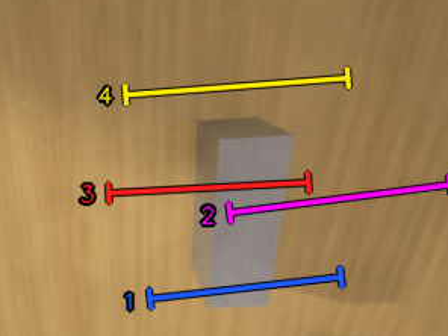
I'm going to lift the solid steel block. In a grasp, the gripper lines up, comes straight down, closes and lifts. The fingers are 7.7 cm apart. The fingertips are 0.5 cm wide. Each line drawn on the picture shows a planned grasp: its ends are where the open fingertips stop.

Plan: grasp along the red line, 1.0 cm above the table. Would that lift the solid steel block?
Yes.
